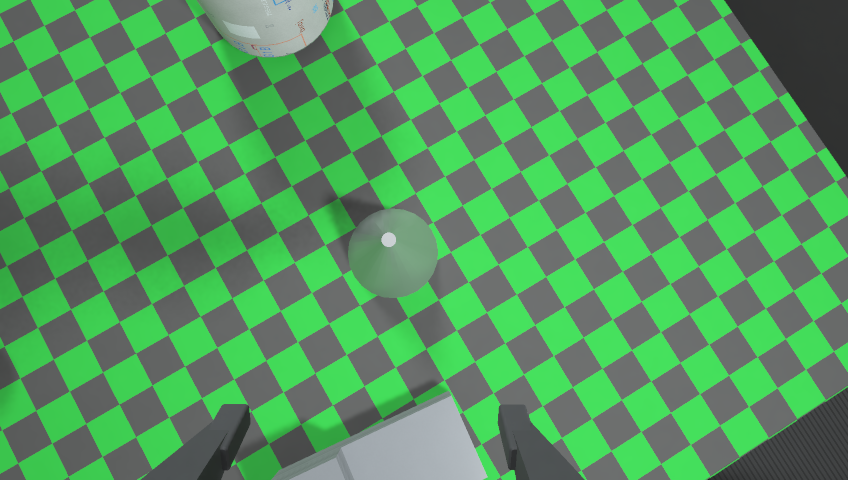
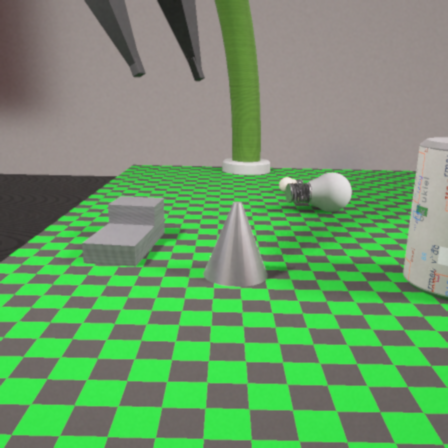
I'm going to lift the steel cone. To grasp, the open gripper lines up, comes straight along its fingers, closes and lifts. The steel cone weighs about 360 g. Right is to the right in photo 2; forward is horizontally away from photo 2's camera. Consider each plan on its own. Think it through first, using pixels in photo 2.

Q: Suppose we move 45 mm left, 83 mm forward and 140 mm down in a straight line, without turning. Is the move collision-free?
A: Path of the gripper's tip: (172, 77) to (138, 222)
Height above the table: 150 mm to 11 mm
After 150 mm, a finger hits the stepped plastic block at (109, 204).
Answer: No

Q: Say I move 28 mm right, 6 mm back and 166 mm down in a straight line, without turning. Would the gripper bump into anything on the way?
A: Path of the gripper's tip: (172, 77) to (205, 280)
Height above the table: 150 mm to -16 mm
After 152 mm, a finger hits the table at (221, 251).
Answer: Yes.

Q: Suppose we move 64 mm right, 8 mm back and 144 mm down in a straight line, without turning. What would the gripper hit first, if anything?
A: Path of the gripper's tip: (172, 77) to (248, 257)
Height above the table: 150 mm to 6 mm
After 137 mm, a finger hits the steel cone at (219, 244).
Answer: The steel cone
